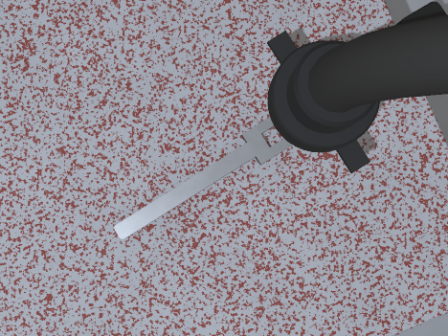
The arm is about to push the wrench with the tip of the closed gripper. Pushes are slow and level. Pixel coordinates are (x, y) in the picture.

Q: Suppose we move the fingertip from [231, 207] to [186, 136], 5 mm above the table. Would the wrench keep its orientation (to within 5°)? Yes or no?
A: No
